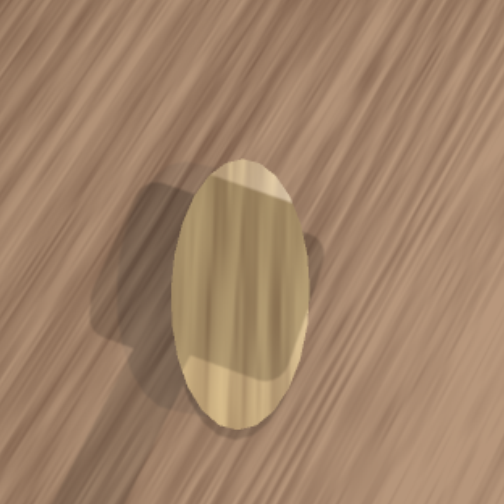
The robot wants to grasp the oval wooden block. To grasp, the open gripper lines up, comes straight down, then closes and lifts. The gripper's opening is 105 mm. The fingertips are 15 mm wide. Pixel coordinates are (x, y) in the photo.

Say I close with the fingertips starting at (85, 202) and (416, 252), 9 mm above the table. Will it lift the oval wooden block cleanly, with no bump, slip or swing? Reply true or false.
true
